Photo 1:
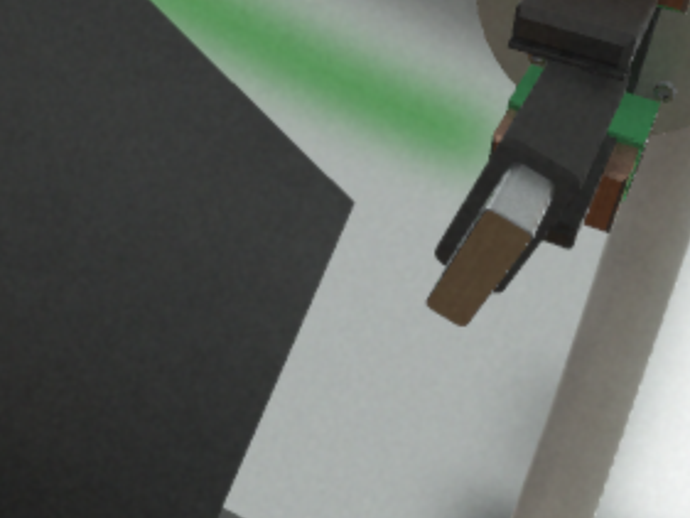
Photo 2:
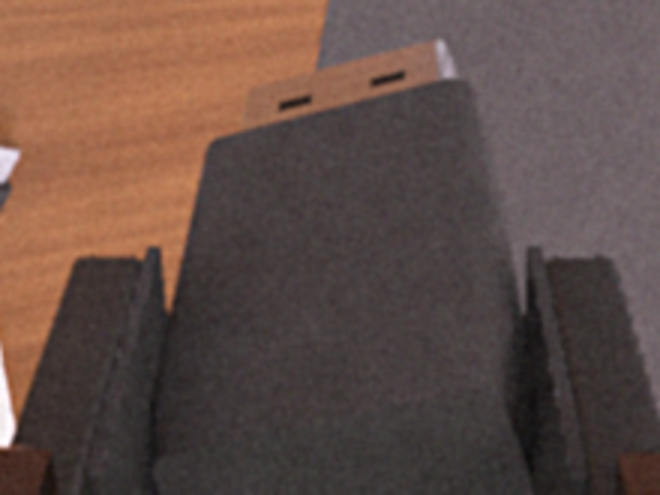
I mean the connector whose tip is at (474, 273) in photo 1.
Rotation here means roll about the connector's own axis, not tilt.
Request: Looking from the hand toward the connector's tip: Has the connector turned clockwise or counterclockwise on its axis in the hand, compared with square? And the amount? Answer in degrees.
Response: 17° counterclockwise
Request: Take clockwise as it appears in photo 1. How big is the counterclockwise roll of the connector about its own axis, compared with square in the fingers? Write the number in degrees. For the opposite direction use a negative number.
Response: -17
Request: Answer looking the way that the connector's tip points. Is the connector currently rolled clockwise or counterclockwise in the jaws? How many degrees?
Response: 17° counterclockwise
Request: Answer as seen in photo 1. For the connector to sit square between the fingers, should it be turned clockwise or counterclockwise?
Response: Counterclockwise
